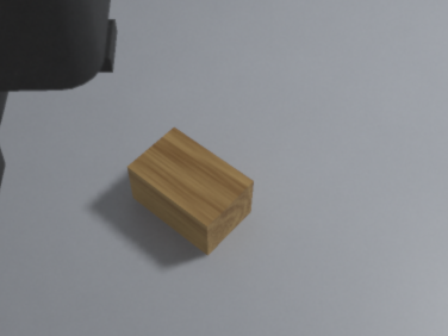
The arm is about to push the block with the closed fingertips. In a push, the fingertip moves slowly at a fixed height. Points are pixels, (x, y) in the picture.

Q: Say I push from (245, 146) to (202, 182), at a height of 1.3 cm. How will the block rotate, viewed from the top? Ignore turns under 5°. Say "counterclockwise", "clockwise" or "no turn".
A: no turn
